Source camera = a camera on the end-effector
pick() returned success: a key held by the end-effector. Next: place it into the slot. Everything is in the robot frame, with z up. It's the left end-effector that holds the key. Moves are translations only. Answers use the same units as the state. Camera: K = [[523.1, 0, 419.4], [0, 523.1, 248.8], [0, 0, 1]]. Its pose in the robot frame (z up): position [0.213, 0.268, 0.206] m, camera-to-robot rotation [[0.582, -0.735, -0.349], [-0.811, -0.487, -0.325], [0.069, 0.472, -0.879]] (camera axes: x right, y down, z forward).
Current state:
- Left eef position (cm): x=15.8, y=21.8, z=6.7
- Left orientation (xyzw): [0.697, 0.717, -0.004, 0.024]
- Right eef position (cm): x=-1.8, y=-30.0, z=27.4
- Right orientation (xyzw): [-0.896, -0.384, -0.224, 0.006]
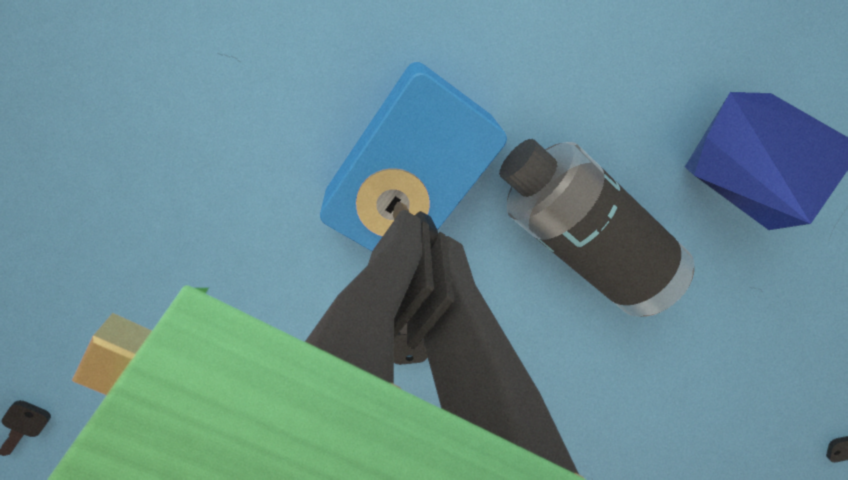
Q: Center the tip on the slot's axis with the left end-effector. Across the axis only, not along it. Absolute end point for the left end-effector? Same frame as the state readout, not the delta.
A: x=15.5, y=21.8, z=6.7
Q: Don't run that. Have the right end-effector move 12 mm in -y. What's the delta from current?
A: x=0.0, y=-1.2, z=0.0
